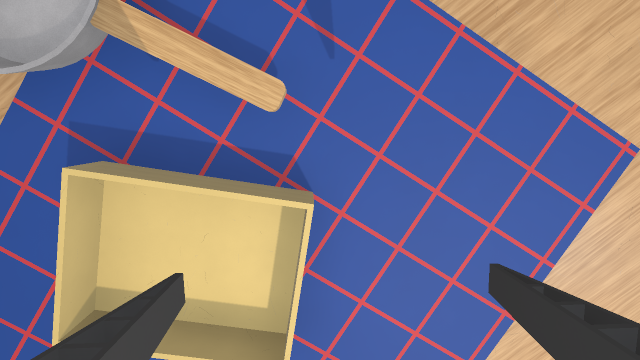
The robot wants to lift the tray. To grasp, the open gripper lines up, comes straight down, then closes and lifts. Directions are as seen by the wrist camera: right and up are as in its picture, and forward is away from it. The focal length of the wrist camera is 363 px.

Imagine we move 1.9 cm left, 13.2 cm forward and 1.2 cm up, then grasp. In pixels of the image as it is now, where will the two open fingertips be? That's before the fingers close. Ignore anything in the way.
[226, 216] and [378, 212]

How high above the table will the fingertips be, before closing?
2.7 cm

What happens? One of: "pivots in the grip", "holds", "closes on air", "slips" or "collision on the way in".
holds
